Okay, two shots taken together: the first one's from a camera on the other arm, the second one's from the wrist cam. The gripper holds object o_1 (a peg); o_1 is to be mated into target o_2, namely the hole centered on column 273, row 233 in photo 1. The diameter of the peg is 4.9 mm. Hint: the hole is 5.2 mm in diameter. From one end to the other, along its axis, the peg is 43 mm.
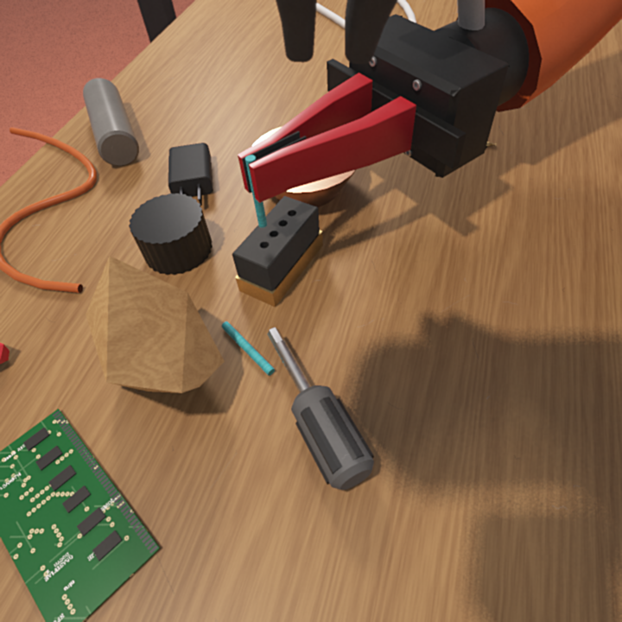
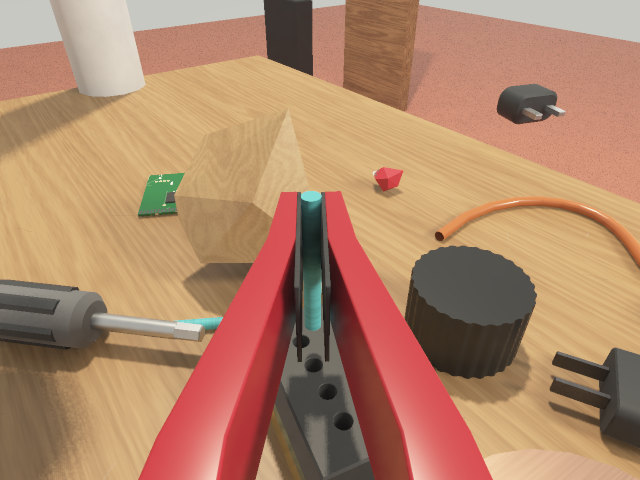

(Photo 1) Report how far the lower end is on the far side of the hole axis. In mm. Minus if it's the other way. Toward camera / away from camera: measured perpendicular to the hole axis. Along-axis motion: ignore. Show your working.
Photo 1: lower end at [262, 224], hole at [273, 233]
Photo 2: lower end at [312, 324], hole at [313, 364]
Let g be the gap along the axis, d the offset away from photo 1's camera, and s the offset to the right in photo 1
s ≈ -5.3 mm
In photo 1 it looks 5.9 mm out along the axis: 0.72 g + 0.69 d + 0.01 s = 5.9
In photo 2 it looks 11.4 mm out along the axis: 0.62 g - 0.35 d - 0.7 s = 11.4
Solving: g = 10.9 mm, d = -2.7 mm
=> -2.7
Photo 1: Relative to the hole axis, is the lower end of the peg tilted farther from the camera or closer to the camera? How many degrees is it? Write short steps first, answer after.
Lower end at [262, 224]
30 mm back along its center line: [254, 180]
If it were straight, that would be at [254, 180]
The difference has a component of 0.0 px closer to the camera
At about 1.24 px/mm, that's 0.0 / 1.24 = 0.0 mm
Its top leans asin(0.0 / 30) = 0° that way
=> 0°
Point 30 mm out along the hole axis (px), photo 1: [267, 192]
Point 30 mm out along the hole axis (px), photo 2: [312, 289]
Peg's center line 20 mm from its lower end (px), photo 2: [312, 272]
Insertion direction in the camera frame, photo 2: [0.00, 0.81, 0.59]
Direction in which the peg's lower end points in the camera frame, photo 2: [0.00, 0.81, 0.59]
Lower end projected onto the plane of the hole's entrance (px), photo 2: [313, 349]
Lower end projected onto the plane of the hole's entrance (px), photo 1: [265, 238]
